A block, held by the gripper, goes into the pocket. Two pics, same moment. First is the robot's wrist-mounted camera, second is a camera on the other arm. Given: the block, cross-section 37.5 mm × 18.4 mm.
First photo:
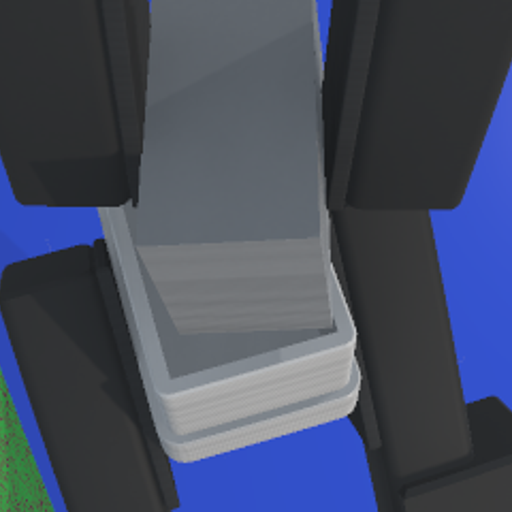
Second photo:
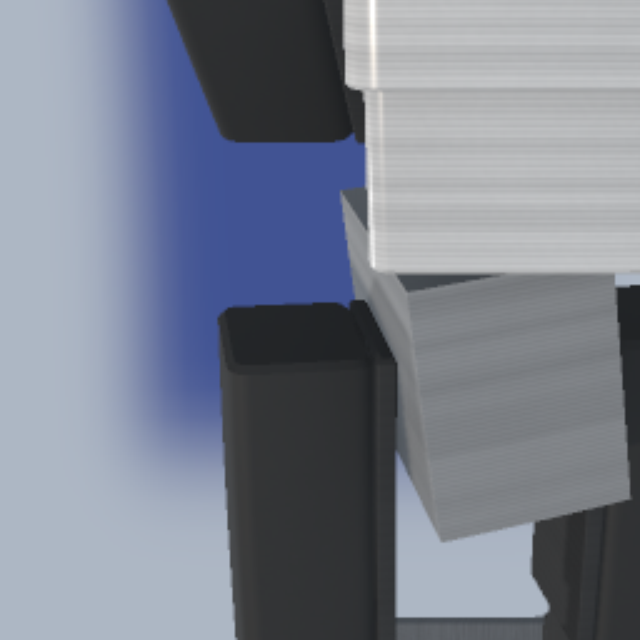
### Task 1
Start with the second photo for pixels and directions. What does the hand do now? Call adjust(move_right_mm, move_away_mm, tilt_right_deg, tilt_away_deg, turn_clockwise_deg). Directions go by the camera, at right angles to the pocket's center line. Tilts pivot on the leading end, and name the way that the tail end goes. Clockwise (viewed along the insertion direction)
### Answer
adjust(6.2, -0.6, -5, 0, -17)
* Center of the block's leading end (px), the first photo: [255, 192]
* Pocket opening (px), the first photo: [210, 214]
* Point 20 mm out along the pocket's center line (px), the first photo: [199, 129]
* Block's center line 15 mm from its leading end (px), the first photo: [240, 130]
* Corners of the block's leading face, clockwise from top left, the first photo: [188, 75], [323, 66], [332, 327], [179, 334]
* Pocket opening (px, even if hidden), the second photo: [521, 202]
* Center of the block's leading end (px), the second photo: [459, 218]
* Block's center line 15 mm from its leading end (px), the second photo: [475, 357]
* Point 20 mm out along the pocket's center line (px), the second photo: [521, 388]
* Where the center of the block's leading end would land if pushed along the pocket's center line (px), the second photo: [459, 200]
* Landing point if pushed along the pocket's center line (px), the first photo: [255, 199]
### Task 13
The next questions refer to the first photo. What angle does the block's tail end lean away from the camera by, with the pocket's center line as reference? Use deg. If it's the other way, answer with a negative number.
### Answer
-1
